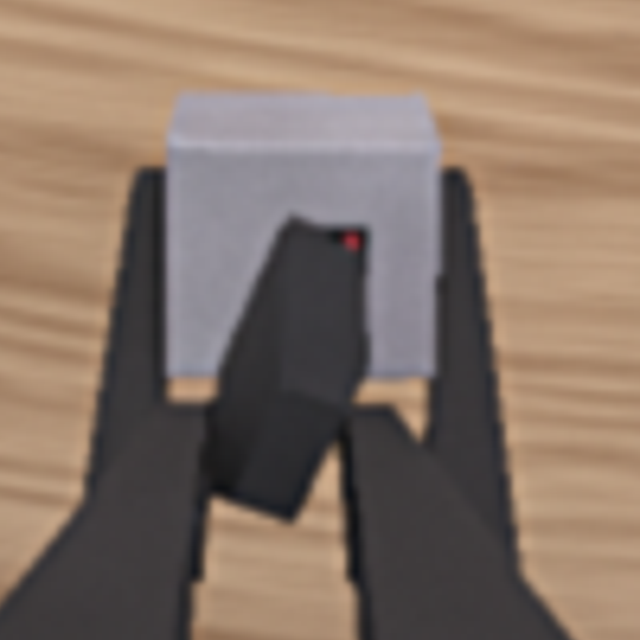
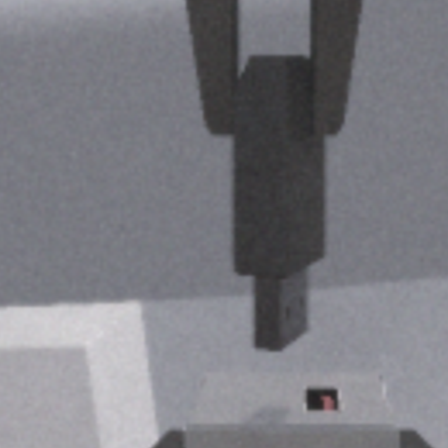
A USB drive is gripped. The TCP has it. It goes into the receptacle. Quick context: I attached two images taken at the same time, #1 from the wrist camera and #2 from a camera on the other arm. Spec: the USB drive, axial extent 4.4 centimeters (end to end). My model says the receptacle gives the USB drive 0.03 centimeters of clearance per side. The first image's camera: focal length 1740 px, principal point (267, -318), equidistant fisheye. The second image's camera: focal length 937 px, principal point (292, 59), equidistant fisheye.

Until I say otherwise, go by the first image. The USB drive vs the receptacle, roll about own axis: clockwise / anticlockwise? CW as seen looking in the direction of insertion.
clockwise

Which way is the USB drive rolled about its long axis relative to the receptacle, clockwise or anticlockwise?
clockwise

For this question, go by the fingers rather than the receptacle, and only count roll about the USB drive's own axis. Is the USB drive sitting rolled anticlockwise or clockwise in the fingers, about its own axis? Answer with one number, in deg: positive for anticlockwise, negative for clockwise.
-21.3

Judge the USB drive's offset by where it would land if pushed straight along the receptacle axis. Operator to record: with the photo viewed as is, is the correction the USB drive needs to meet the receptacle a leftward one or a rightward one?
Rightward

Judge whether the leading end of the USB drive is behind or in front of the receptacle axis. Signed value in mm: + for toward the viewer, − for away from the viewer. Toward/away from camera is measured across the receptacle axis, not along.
4
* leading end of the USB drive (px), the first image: (287, 269)
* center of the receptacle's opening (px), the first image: (343, 279)
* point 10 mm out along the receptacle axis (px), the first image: (346, 309)
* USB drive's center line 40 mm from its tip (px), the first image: (288, 436)
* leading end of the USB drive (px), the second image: (281, 340)
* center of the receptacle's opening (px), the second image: (322, 400)
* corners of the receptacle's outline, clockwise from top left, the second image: (305, 388), (336, 388), (340, 412), (306, 412)
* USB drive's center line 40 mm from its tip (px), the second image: (281, 82)
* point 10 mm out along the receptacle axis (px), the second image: (322, 337)
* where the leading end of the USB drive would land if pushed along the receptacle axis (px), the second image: (282, 392)
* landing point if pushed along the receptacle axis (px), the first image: (287, 245)
